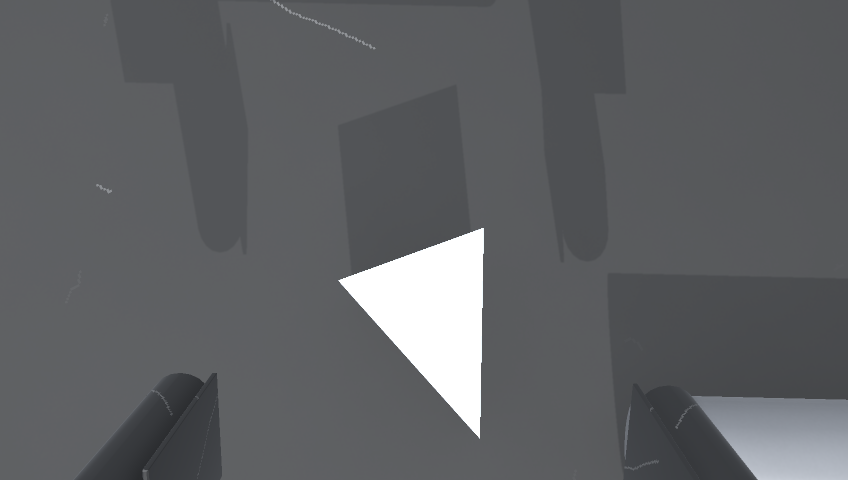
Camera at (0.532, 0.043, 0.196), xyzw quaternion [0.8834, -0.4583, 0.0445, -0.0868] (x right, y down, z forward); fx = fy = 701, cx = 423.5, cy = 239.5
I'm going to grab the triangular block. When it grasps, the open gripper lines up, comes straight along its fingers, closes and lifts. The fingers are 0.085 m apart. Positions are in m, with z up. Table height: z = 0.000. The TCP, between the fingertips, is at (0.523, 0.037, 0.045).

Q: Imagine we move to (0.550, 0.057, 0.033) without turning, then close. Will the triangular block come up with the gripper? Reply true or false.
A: true
